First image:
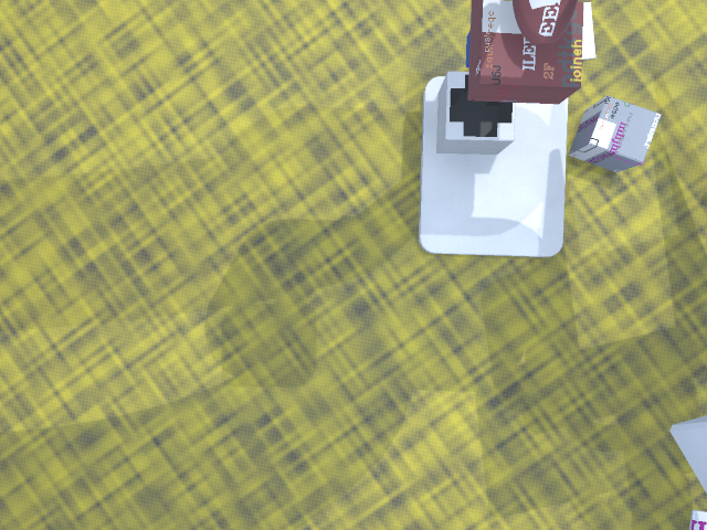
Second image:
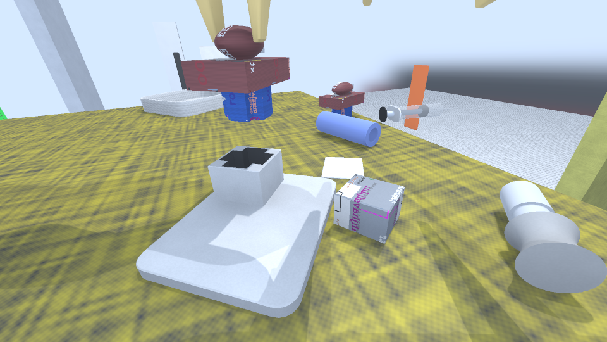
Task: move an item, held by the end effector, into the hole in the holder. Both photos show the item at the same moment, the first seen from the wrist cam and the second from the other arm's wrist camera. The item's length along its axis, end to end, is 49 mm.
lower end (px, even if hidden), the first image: (496, 54)
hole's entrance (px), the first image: (481, 105)
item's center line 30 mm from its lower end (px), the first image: (529, 7)
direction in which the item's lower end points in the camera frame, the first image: [-0.01, 0.00, 1.00]
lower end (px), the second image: (249, 116)
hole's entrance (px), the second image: (246, 156)
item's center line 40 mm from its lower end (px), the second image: (241, 44)
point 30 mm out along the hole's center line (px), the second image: (238, 109)
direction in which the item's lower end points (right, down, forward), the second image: [0.00, 0.88, 0.47]
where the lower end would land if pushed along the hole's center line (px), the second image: (254, 149)
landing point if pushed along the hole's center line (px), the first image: (479, 80)
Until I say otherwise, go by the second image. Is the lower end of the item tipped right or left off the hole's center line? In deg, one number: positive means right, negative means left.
-1.8
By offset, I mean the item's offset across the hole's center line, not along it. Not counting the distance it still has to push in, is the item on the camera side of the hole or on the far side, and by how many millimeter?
On the far side, 11 mm.
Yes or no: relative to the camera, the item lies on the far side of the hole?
Yes
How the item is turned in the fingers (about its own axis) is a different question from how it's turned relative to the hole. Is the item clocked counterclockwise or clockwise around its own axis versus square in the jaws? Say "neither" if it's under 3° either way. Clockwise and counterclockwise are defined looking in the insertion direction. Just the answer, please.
neither
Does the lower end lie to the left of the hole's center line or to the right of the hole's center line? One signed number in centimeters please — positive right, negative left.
+0.5
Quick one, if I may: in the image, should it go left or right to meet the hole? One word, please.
left
